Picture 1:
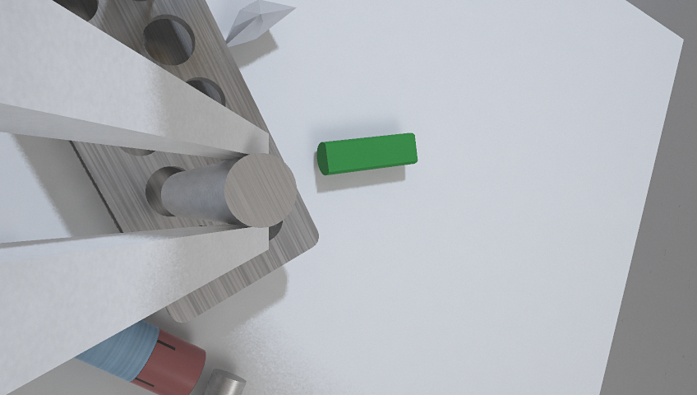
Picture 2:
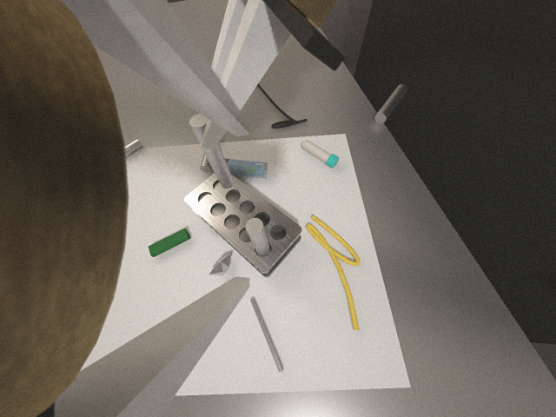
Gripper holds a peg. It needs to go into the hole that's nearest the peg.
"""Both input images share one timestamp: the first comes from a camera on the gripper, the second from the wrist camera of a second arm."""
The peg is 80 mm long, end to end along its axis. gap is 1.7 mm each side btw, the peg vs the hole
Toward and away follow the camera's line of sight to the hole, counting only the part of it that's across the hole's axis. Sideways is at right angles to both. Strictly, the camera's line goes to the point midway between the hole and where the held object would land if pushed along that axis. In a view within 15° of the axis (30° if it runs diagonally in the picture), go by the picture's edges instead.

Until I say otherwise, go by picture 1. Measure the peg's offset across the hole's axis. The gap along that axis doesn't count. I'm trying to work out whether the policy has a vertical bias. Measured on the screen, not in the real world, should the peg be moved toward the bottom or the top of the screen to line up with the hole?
Top
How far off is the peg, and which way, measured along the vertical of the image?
1 mm toward the bottom
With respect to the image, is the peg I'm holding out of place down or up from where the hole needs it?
down
